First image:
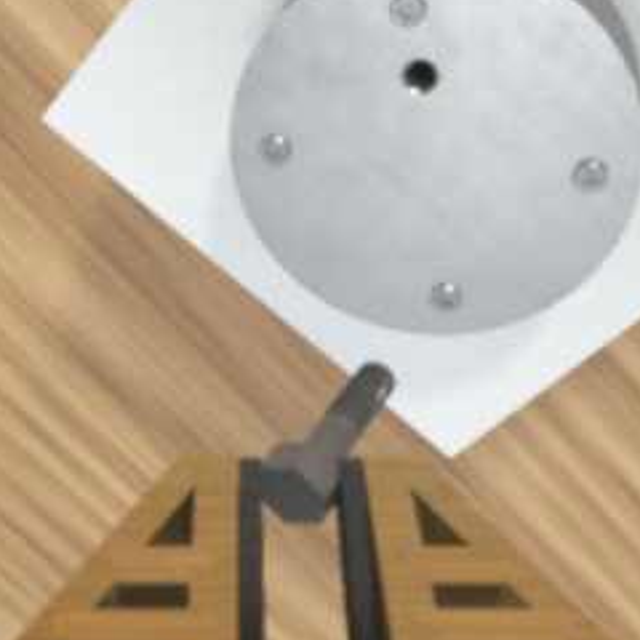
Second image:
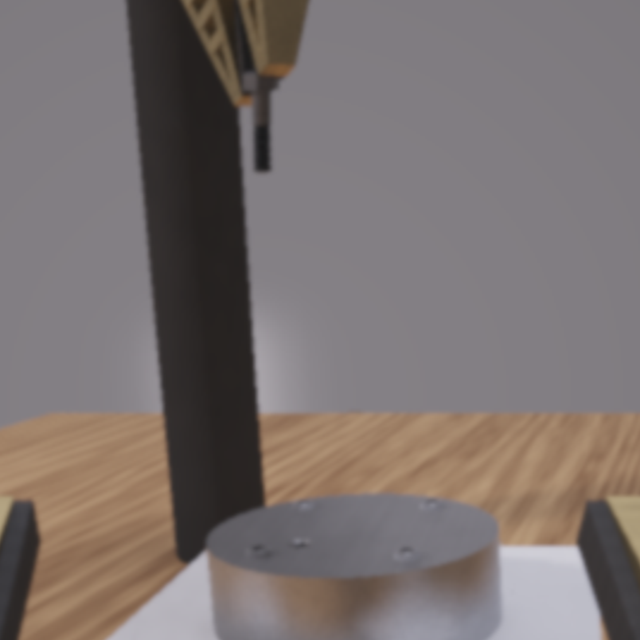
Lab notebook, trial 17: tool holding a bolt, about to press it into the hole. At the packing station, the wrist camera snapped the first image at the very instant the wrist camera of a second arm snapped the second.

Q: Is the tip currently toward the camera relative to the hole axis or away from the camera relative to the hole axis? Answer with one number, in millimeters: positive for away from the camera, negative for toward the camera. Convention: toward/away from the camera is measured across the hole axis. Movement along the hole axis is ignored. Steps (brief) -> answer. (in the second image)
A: The second image: tip at (262, 171), hole at (299, 543)
The first image: tip at (377, 378), hole at (420, 76)
Let g be the gap along the axis, d the offset away from the second image's camera, and s the offset to the right in the second image
s ≈ -1.8 mm
In the second image it looks 76.3 mm out along the axis: 0.96 g + 0.29 d = 76.3
In the first image it looks 5.4 mm across the axis (right is positive): 0.99 d - 0.15 s = 5.4
Solving: g = 77.9 mm, d = 5.2 mm
=> 5.2

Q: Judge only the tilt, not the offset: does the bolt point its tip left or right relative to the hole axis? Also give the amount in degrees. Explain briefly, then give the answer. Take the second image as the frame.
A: Tip at (262, 171)
10 mm back along its center line: (261, 121)
If it were straight, that would be at (258, 121)
The difference has a component of 3.4 px right
At about 4.92 px/mm, that's 3.4 / 4.92 = 0.7 mm
Its rear end leans asin(0.7 / 10) = 4° that way, so its tip points left
=> left, 4°

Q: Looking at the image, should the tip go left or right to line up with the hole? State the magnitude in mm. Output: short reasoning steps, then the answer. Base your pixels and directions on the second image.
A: Tip at (262, 171), hole at (299, 543)
Gap along the axis ≈ 78.1 mm
Pushed straight in, it lands at (290, 537)
Its miss has a component of 8.6 px left
Scale that way ≈ 4.65 px/mm
Offset = 8.6 / 4.65 = 1.8 mm
=> right, 1.8 mm

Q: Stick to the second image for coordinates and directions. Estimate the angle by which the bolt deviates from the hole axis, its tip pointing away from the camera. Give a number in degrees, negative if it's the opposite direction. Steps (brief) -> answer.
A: If it were straight, the bolt would be seen about 94° from end-on
It's seen about 81° from end-on
Its rear end leans 94 - 81 = 13° toward the camera, so its tip points away from the camera
=> 13
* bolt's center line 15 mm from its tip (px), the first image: (312, 465)
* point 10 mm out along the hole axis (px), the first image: (411, 102)
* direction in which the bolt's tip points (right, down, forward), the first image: [0.46, -0.48, 0.75]
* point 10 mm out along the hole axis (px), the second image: (295, 497)
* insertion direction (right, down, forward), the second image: [0.08, 0.98, 0.16]
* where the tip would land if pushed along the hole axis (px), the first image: (457, 81)

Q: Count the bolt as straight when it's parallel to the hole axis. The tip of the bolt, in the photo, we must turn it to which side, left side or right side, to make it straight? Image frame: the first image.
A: left

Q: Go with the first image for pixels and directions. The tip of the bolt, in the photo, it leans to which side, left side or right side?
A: right
